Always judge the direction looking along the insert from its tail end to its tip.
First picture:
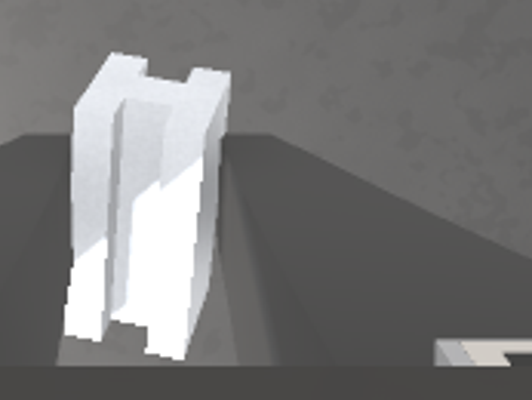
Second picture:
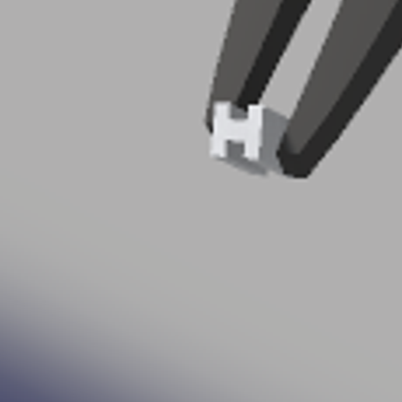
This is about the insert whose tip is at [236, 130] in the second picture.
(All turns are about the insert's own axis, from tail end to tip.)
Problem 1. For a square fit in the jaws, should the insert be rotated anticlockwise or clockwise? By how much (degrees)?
anticlockwise, 15°
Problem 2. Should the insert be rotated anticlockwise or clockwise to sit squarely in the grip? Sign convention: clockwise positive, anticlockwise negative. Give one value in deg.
-15
